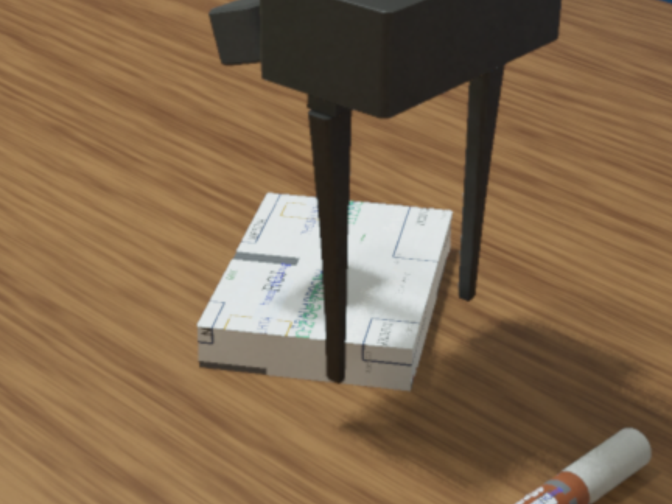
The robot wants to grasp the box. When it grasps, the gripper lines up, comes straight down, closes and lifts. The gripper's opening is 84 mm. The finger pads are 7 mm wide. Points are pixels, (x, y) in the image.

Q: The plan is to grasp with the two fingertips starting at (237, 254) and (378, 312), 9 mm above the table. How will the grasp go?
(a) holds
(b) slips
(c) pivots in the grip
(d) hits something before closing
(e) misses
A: d
